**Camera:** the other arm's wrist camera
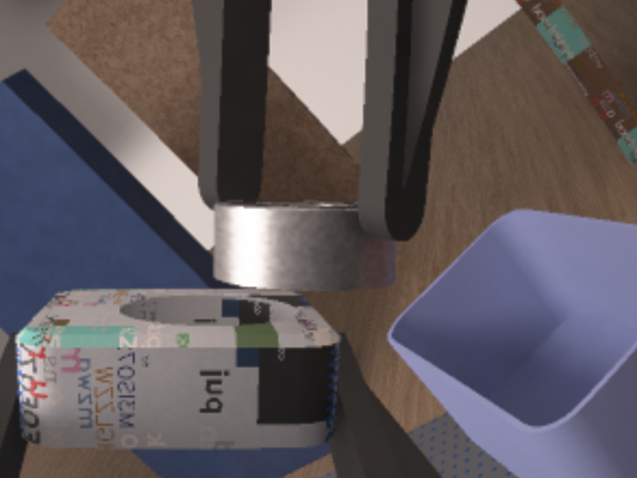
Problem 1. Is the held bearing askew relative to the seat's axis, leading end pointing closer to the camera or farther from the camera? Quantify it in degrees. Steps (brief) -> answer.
If it were straight, the held bearing would be seen about 82° from end-on
It's seen about 82° from end-on
Its back end leans 82 - 82 = 0°
=> 0 degrees
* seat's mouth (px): [208, 307]
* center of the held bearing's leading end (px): [304, 276]
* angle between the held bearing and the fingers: 4 degrees
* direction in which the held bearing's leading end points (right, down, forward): [0.00, 0.97, 0.25]
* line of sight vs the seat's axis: 80 degrees
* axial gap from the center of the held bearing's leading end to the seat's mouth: 6.1 mm
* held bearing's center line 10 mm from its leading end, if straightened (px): [306, 217]
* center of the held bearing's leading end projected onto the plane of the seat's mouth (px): [303, 312]
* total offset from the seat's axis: 16.4 mm
